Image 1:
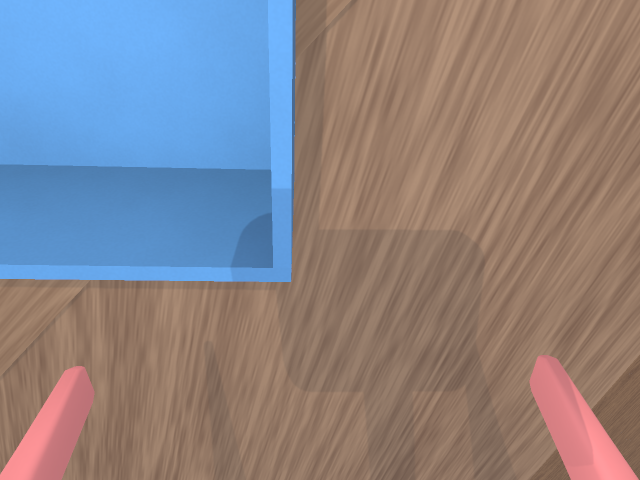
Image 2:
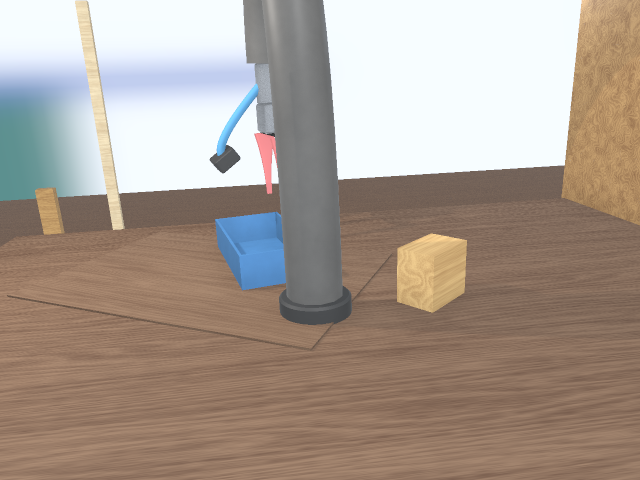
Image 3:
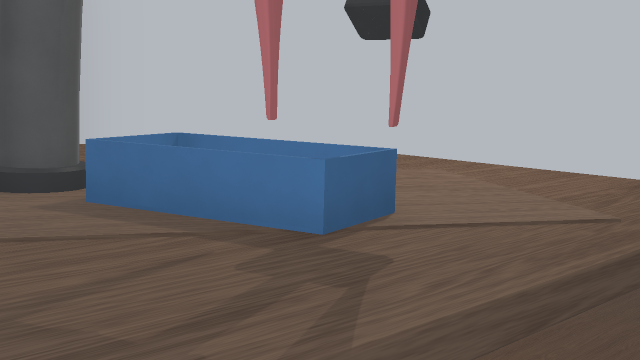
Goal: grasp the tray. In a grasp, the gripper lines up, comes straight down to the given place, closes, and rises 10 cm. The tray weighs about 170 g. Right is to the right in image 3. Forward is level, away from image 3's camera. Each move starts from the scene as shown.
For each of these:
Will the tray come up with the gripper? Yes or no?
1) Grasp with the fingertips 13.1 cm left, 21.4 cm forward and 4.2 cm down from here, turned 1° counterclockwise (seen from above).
No
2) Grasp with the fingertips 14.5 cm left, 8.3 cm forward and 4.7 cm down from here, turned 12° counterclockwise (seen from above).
No
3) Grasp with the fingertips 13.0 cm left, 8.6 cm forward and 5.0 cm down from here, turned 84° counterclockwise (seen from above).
Yes
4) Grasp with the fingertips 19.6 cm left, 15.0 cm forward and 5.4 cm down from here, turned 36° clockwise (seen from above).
No
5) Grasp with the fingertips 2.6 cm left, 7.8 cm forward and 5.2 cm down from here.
No
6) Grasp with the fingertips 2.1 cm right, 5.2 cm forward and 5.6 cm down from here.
Yes
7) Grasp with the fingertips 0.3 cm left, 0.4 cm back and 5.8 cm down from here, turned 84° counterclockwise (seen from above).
No
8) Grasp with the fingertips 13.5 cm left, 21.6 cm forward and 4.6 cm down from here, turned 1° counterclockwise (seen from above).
No
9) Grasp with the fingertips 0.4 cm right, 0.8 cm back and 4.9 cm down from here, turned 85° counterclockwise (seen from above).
No
